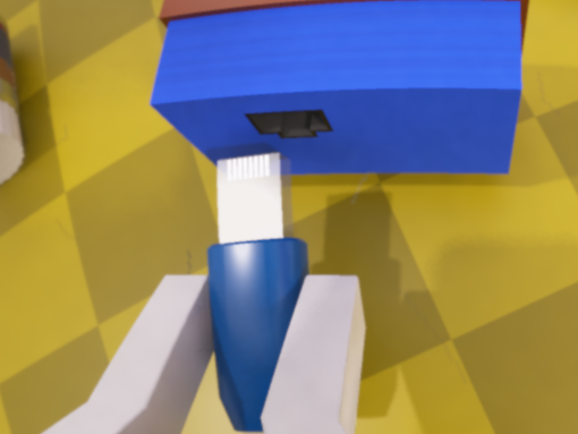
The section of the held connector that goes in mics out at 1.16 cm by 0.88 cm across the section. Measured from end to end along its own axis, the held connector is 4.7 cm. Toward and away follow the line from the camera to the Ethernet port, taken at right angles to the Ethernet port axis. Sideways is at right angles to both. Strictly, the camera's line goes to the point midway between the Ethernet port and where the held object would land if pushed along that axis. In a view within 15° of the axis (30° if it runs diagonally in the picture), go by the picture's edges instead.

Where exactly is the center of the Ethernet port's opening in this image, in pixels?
[289, 122]

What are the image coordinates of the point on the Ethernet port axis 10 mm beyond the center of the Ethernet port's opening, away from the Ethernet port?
[283, 177]

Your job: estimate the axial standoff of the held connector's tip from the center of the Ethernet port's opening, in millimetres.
4.6 mm

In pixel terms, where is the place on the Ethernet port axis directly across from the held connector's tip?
[286, 147]

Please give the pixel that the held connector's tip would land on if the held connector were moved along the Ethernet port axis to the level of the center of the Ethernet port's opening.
[257, 135]

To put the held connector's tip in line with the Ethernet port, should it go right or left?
right

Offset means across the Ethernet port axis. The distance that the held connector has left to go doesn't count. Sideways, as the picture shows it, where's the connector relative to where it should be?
Too far left

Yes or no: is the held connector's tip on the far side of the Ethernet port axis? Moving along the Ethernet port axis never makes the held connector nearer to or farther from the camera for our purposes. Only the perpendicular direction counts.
yes

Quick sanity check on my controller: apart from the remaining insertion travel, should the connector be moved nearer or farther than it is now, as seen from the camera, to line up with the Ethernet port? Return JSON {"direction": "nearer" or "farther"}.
{"direction": "nearer"}

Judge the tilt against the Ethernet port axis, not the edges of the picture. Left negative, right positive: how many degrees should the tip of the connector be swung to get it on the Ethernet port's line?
8°

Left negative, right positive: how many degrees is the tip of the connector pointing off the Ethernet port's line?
-8°

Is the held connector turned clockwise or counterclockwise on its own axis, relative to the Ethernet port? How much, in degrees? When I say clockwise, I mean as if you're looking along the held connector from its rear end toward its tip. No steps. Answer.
0°

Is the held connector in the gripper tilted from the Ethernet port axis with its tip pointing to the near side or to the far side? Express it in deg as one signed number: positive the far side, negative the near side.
-8

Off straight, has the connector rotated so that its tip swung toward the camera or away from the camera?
Toward the camera
